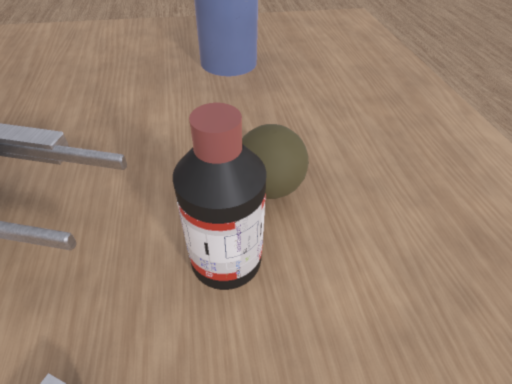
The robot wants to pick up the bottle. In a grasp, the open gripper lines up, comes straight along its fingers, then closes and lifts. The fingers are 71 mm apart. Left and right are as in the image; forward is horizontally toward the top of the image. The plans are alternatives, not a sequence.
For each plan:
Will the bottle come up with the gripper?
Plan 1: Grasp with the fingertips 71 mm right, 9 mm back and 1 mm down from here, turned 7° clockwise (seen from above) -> No.
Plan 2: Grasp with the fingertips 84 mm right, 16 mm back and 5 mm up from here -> Yes.
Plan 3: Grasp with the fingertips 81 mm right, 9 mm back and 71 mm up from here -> No.
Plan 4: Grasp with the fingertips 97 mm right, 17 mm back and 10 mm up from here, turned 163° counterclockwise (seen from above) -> Yes.
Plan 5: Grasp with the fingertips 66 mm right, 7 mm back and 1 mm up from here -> No.
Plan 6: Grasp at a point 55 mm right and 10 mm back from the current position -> No.
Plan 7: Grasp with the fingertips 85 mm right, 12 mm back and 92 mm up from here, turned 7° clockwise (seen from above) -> No.
